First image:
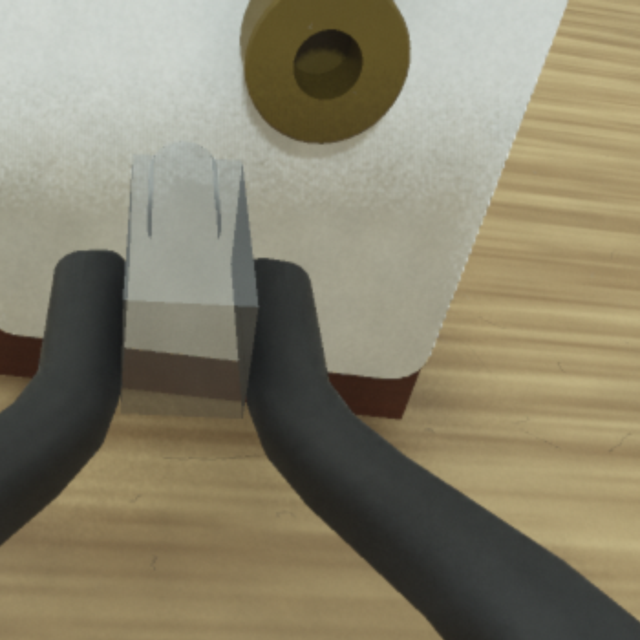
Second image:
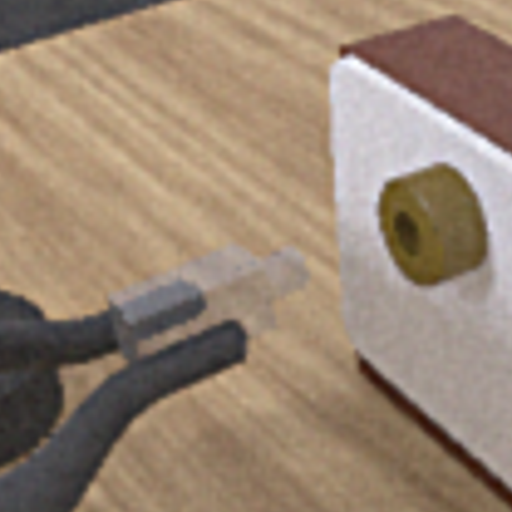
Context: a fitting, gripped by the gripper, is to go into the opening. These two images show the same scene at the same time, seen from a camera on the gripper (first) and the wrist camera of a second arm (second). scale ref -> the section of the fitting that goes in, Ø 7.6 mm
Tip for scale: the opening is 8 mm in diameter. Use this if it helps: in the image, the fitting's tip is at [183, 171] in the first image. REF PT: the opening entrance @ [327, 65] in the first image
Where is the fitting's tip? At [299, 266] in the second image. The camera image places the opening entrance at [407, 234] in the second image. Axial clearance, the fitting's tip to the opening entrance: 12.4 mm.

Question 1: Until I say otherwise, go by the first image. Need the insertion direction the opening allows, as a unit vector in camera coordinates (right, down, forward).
[-0.03, -0.65, 0.76]
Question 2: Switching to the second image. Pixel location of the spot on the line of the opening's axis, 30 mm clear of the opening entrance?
[248, 295]
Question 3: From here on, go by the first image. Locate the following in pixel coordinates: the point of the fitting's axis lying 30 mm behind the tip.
[185, 337]
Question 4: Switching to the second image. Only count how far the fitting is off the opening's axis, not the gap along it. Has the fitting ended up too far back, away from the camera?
Yes
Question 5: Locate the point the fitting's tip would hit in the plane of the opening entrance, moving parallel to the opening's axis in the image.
[359, 243]
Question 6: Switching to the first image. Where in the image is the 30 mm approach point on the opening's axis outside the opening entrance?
[370, 180]
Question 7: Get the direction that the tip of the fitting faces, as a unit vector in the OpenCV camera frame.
[-0.02, -0.68, 0.73]
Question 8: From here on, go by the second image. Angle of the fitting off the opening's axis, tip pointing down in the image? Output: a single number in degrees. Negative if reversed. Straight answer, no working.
-2
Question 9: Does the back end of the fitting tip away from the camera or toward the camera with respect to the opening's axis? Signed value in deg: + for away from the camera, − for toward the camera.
2
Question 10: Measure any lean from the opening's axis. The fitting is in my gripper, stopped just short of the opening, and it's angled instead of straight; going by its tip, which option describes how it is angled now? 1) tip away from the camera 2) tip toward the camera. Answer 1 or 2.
2
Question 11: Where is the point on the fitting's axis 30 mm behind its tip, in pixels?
[144, 332]
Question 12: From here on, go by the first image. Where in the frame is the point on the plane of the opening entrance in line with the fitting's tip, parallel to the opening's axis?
[181, 126]
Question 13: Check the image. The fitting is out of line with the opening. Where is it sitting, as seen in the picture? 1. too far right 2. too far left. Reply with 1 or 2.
2
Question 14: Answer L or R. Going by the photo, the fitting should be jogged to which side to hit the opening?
R
